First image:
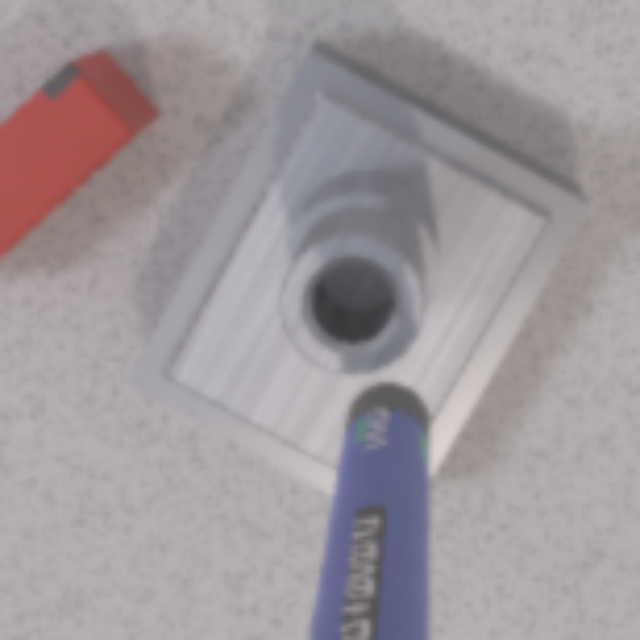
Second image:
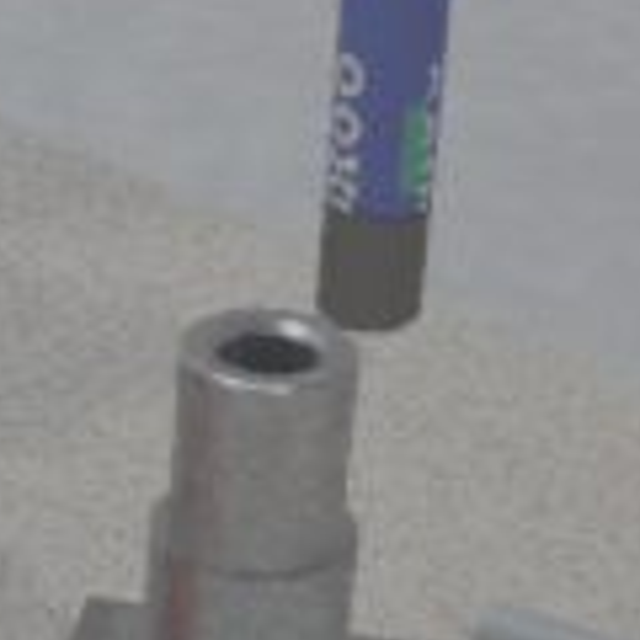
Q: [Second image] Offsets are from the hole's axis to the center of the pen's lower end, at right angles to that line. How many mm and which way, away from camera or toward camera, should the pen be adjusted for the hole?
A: 10.2 mm away from the camera.
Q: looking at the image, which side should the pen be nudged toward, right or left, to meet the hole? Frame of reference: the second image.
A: left
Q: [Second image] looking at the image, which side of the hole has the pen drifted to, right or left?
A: right
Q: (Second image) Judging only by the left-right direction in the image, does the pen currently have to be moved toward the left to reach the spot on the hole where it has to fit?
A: Yes
